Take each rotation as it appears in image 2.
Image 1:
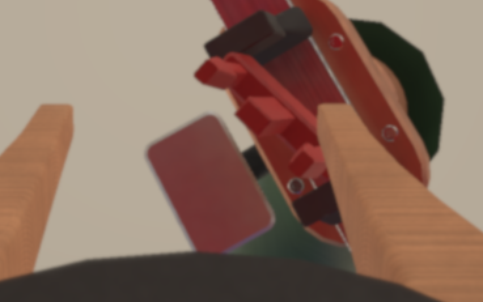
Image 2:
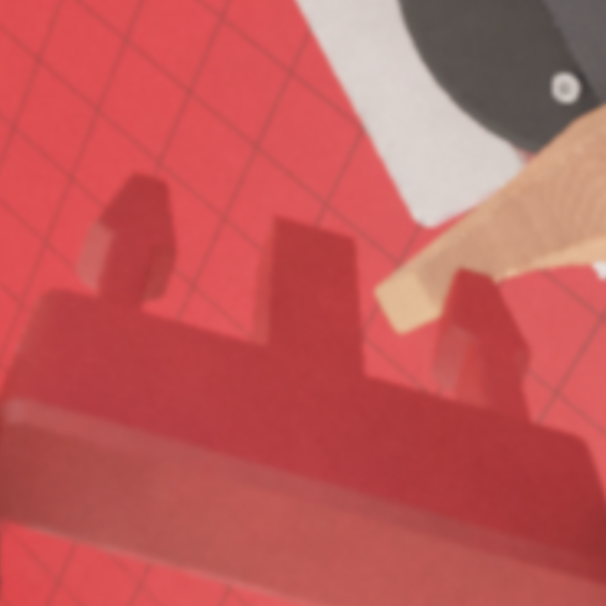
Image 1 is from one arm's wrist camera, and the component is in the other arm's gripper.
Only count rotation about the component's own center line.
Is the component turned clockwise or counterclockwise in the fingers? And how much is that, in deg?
17.2° clockwise
